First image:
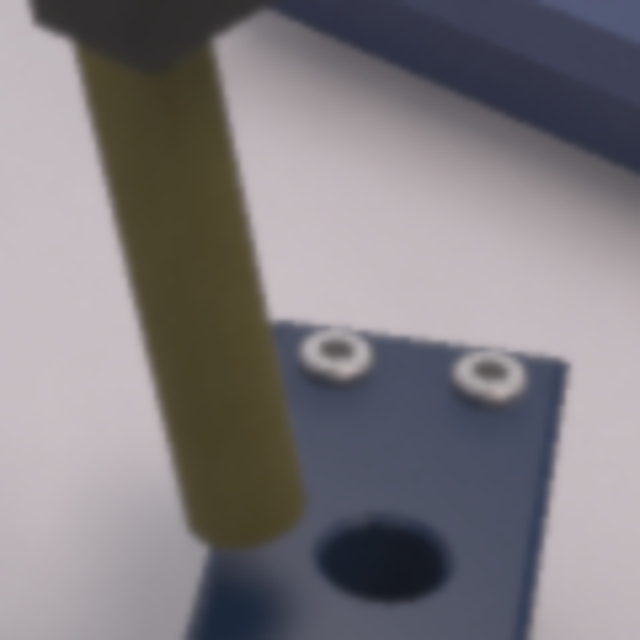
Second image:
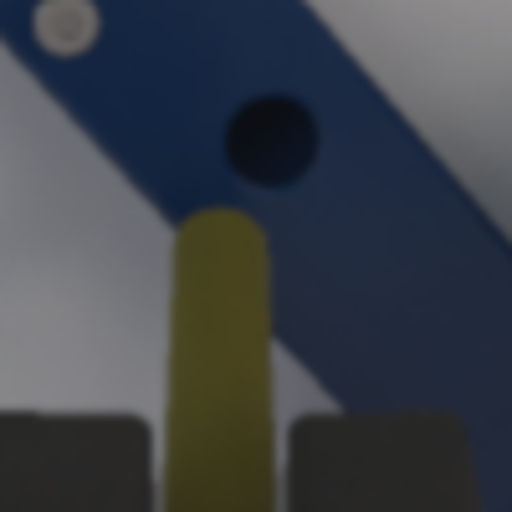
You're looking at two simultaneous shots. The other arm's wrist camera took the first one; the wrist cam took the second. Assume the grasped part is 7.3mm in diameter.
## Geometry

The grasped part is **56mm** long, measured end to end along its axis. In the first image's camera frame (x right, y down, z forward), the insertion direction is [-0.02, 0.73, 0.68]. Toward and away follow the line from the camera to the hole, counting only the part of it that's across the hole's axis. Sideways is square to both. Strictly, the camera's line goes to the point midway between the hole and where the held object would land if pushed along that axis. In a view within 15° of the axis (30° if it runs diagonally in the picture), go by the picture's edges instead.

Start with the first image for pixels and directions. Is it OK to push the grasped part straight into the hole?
No. Tilt the grasped part's rear end 13° right, pivoting on its tip. Shift the grasped part 8.5 mm right and 1.6 mm away from the camera. Then push it straight in.
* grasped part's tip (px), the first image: (246, 510)
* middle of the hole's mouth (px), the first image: (383, 557)
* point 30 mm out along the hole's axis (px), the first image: (435, 127)
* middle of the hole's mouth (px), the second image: (273, 144)
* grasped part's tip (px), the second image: (219, 249)
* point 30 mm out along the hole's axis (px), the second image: (358, 280)
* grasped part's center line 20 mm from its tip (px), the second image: (219, 398)
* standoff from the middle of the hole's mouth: 4.0 mm
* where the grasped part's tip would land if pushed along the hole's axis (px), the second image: (212, 232)
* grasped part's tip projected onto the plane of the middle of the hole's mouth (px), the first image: (242, 561)
